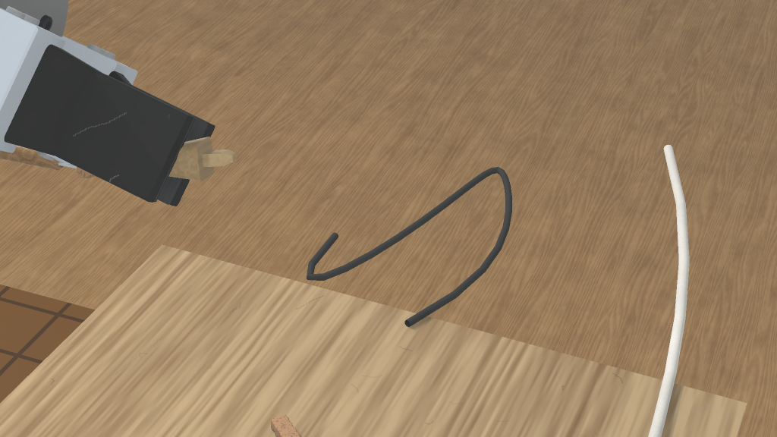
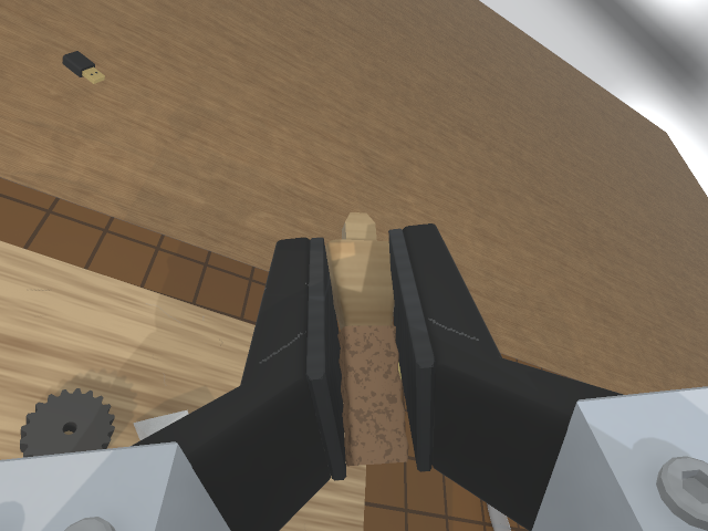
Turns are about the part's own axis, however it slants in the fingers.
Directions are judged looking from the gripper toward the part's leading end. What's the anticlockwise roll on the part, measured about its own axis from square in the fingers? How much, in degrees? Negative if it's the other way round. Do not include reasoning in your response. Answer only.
-16
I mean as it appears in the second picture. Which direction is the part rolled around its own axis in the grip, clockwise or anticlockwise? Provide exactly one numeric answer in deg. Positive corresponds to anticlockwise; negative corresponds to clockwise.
-16
